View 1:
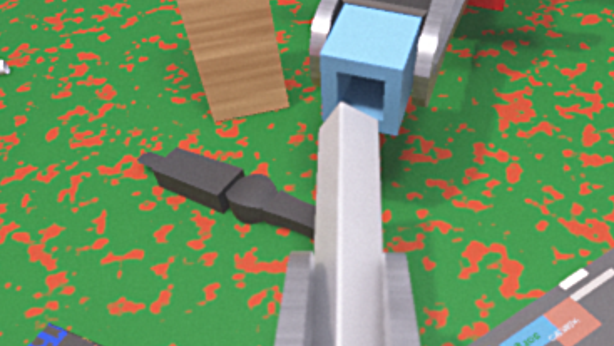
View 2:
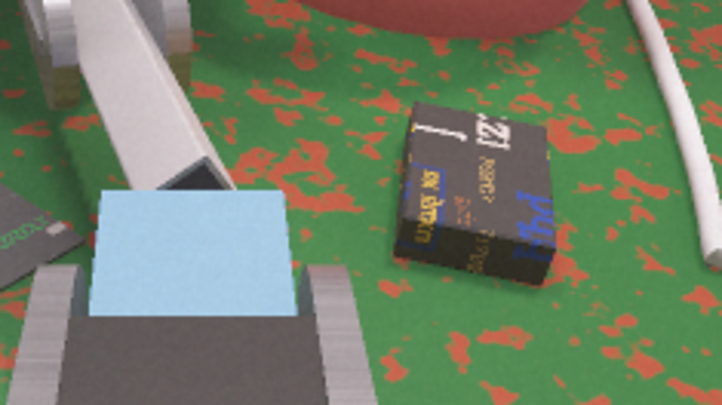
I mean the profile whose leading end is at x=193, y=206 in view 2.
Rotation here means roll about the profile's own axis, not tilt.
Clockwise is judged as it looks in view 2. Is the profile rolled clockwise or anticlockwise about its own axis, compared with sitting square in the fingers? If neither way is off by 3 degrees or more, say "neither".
anticlockwise
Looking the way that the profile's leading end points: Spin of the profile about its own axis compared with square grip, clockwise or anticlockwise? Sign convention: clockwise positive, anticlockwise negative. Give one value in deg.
32
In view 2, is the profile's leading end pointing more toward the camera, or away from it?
toward
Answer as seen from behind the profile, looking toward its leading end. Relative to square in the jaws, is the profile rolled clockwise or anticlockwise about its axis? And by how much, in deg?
clockwise, 32 degrees
